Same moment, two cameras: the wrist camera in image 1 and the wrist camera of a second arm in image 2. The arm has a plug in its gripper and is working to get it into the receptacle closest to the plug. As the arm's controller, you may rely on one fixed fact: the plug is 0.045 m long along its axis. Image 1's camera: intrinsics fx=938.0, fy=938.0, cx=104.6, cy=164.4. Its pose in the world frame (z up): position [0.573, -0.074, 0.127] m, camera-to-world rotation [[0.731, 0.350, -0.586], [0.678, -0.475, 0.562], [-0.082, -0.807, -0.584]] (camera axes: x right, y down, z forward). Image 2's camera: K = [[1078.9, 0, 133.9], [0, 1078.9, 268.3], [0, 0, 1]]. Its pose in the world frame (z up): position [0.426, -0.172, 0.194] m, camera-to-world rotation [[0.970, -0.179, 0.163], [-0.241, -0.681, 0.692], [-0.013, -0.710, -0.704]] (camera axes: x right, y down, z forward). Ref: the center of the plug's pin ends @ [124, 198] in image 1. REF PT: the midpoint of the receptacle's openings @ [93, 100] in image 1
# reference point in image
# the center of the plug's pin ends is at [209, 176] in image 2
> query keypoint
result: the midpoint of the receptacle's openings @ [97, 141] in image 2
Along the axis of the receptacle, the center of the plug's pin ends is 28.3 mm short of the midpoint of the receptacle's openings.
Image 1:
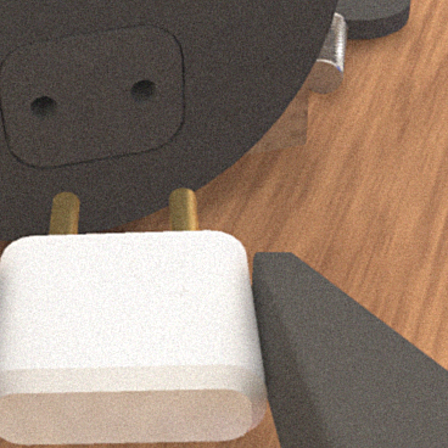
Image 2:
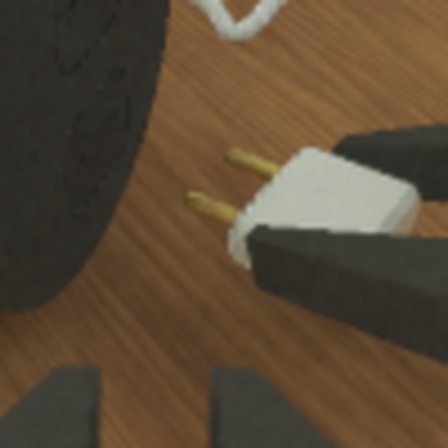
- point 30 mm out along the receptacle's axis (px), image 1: [124, 195]
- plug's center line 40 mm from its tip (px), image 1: [121, 386]
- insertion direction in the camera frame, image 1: [-0.18, -0.57, 0.81]
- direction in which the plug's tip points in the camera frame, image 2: [-0.82, -0.38, 0.42]
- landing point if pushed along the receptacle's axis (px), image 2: [98, 148]
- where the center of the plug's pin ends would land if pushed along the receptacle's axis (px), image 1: [95, 109]
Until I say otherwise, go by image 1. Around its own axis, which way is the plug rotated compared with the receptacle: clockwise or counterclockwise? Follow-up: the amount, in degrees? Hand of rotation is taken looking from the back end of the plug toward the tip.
clockwise, 1°
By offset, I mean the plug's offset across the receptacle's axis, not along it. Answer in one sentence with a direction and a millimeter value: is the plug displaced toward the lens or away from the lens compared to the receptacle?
It is displaced 2 mm away from the lens.
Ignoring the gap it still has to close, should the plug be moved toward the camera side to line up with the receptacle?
Yes
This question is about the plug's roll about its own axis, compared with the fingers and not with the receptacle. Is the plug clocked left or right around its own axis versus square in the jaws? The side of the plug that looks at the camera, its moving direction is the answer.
left
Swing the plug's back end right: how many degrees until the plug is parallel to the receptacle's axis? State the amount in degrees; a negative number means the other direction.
11
